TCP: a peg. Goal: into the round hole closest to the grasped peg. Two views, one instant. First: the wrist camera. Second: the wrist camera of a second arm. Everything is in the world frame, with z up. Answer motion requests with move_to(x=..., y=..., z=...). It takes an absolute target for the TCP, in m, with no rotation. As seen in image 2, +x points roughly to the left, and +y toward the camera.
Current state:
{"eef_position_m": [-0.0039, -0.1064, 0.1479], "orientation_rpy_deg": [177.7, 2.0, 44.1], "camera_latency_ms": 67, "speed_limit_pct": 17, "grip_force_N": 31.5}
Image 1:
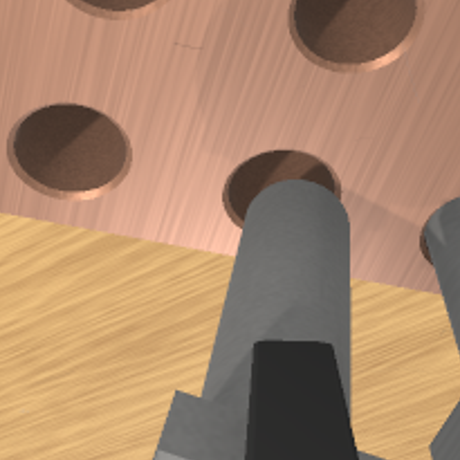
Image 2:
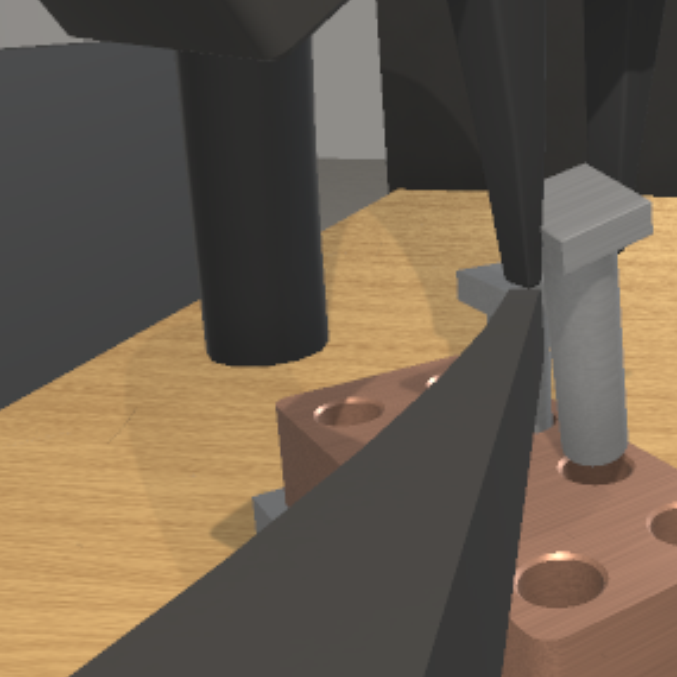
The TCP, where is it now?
[-0.0039, -0.1064, 0.1479]

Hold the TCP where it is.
move_to(x=-0.0039, y=-0.1064, z=0.1479)
